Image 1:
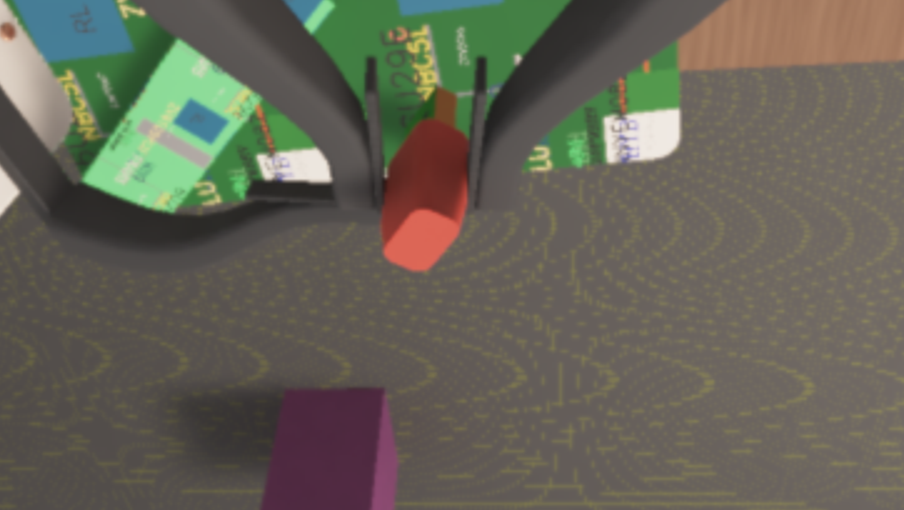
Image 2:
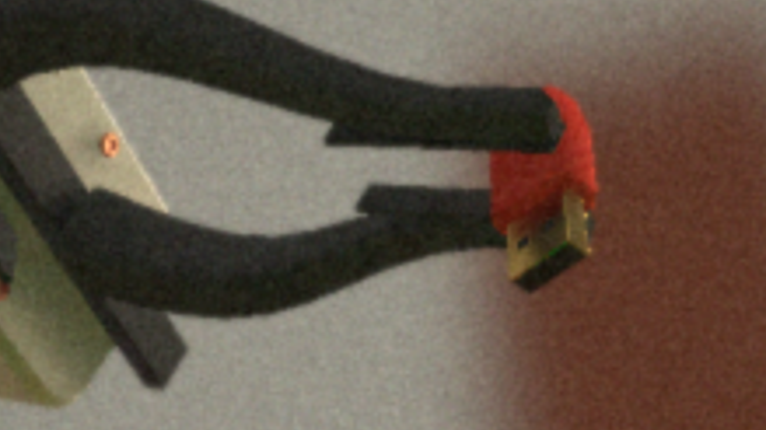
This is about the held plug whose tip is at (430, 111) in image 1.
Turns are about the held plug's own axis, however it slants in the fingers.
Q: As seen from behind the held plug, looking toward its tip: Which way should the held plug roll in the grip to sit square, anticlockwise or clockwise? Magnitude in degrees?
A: anticlockwise, 29°
